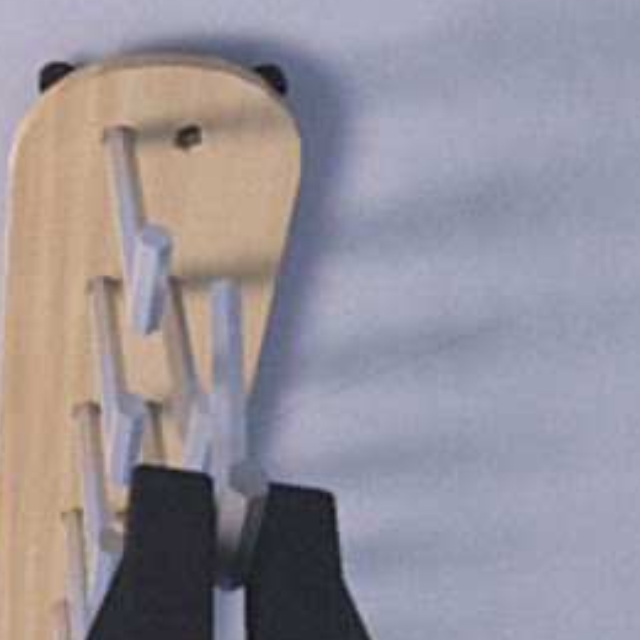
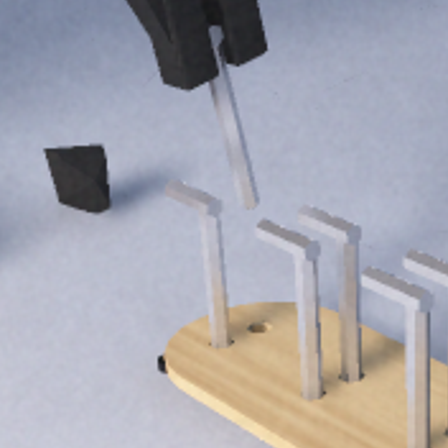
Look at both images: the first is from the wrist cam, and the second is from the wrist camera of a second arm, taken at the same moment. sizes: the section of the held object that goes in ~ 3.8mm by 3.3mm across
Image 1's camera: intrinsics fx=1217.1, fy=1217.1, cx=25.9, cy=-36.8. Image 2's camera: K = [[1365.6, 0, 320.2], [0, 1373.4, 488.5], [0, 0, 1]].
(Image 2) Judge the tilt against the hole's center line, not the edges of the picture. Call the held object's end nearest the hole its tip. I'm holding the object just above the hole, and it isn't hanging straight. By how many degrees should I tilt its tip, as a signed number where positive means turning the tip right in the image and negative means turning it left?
-9°

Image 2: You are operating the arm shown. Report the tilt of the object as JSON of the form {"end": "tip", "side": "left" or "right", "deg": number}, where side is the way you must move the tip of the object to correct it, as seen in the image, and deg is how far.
{"end": "tip", "side": "left", "deg": 9}

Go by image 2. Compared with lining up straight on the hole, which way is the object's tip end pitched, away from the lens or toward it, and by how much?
Away from the lens, 4°

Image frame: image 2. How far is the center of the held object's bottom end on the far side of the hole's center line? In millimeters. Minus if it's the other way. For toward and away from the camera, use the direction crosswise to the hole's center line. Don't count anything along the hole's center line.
0.1

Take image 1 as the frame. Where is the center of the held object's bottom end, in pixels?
(225, 289)

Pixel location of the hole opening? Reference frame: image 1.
(191, 139)

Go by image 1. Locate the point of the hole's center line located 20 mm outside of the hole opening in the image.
(217, 258)

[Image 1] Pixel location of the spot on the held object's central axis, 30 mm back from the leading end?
(228, 538)

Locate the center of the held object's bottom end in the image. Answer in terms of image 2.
(250, 205)

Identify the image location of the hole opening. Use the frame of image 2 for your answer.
(259, 327)

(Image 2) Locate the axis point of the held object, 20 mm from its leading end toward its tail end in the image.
(224, 102)

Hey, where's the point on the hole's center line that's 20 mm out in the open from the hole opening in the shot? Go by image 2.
(252, 229)

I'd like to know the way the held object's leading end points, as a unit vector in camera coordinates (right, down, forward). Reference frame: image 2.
[0.19, 0.77, 0.60]

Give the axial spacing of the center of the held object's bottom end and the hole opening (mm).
24.7 mm

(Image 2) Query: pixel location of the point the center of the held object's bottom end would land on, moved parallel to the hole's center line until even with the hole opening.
(259, 327)

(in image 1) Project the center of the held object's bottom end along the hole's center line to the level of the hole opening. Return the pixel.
(191, 138)

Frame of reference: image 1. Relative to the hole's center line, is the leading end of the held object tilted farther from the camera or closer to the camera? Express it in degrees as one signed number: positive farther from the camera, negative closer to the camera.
5

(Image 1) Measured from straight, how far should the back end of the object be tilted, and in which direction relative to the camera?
5°, away from the camera
